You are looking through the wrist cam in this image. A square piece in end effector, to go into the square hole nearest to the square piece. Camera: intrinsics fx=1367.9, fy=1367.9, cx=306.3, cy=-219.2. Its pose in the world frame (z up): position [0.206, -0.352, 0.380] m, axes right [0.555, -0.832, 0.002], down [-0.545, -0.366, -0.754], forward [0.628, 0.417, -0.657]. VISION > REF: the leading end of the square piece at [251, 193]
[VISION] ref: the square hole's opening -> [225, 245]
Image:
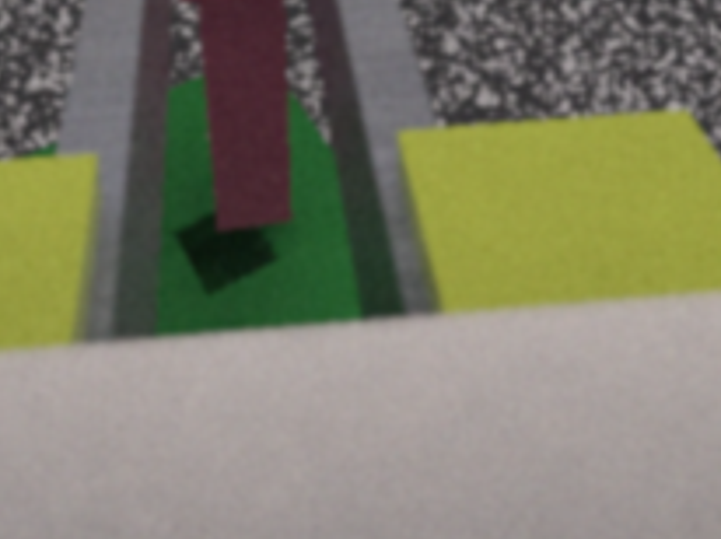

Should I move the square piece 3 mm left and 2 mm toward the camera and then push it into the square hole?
No. Twist the square piece 22.3° counterclockwise, as seen from its rear end. Then make that move, and push it straight in.
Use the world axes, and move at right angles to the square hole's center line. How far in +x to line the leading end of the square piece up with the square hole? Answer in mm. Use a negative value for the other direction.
-4
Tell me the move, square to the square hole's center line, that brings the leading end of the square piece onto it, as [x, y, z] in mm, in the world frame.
[-3.9, 0.9, 0.0]
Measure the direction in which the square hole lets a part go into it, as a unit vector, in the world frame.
[0.00, 0.00, -1.00]
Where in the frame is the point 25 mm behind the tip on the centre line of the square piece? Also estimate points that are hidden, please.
[242, 47]
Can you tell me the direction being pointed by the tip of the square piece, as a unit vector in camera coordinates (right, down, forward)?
[0.01, 0.77, 0.64]
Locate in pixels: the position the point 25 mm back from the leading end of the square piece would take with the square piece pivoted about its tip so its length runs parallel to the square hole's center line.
[244, 51]
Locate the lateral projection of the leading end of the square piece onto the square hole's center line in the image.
[223, 215]
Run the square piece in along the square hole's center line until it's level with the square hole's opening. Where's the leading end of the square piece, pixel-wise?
[252, 223]
